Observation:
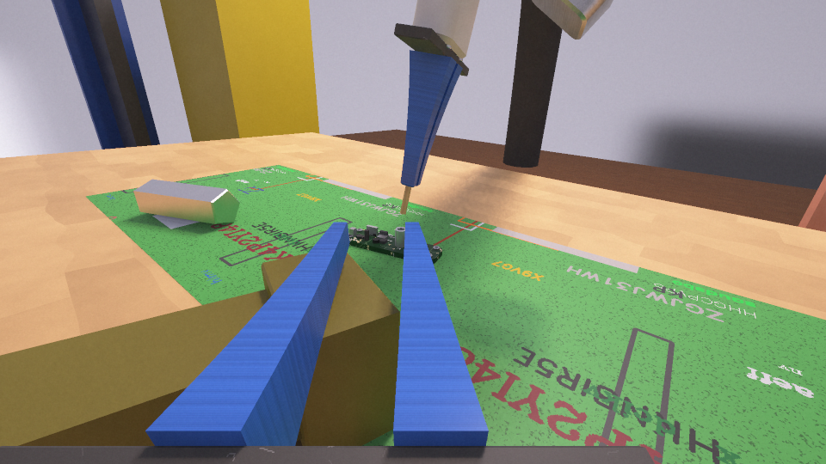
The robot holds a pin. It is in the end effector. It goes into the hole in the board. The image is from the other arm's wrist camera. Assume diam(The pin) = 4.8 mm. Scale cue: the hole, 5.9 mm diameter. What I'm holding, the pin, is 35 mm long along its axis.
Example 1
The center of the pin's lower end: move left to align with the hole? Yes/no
yes
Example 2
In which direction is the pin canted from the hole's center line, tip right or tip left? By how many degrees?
11° left
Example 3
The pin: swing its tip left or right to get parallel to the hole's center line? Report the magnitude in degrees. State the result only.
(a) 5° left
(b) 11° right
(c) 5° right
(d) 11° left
b
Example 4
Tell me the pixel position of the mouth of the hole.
[400, 228]
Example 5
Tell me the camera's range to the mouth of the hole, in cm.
26.7 cm
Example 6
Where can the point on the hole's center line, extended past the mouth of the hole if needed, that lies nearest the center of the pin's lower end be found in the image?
[401, 214]
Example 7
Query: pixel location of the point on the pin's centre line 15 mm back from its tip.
[406, 195]
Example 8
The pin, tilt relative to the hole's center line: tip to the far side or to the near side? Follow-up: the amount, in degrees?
4° to the near side
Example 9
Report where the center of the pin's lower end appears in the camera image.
[402, 213]
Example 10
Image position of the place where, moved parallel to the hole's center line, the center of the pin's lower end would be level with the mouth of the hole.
[402, 227]
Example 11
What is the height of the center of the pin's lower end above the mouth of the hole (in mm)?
12.2
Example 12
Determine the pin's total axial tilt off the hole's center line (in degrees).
12
